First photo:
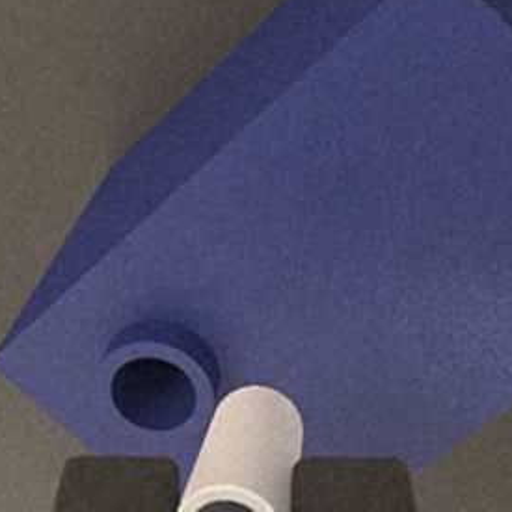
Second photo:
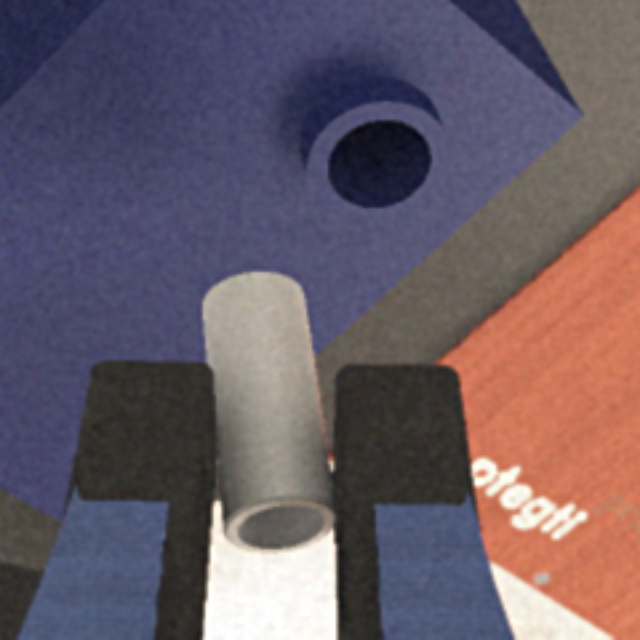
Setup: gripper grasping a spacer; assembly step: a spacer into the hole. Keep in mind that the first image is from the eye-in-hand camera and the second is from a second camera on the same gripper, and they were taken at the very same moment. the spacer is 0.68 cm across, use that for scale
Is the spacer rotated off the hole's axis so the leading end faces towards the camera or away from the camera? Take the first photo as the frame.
Away
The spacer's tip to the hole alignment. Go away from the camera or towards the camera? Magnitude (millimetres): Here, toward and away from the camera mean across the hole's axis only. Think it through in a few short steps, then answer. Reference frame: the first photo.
The first photo: leading end at (257, 430), hole at (153, 394)
The second photo: leading end at (253, 303), hole at (379, 164)
Let g be the gap along the axis, d the offset away from the first photo's camera, and s the offset to the right in the first photo
s ≈ 8.7 mm
In the first photo it looks -0.1 mm out along the axis: 0.63 g + 0.77 d - 0.06 s = -0.1
In the second photo it looks 6.1 mm out along the axis: 0.58 g - 0.7 d - 0.41 s = 6.1
Solving: g = 8.7 mm, d = -6.6 mm
=> 6.6 mm away
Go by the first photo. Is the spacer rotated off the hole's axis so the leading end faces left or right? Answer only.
Right
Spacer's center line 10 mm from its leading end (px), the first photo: (239, 495)
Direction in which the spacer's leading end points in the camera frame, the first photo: [0.13, -0.06, 0.99]
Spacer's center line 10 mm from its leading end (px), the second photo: (270, 439)
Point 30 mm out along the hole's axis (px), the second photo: (484, 482)
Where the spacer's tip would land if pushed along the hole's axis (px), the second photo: (240, 225)
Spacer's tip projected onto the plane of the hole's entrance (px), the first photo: (270, 360)
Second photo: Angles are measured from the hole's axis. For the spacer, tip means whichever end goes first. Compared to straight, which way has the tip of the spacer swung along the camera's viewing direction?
Toward the camera
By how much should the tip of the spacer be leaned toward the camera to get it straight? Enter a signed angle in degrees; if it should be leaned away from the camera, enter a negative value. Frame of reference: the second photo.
-15°
